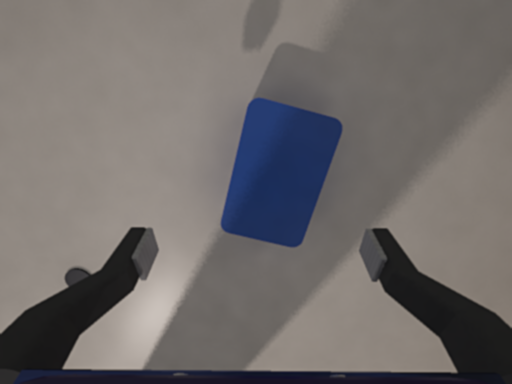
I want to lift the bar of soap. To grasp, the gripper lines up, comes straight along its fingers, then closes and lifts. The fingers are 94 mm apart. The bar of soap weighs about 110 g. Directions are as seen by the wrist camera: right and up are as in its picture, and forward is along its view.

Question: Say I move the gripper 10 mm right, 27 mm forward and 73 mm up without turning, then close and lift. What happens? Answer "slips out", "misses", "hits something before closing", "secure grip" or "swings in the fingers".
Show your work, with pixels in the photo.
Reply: Open fingertips: (192, 101) and (359, 101)
Their height above the table: 31 mm
Way in: clear.
Between the pads: nothing. They close 3 mm short of it.
Answer: misses
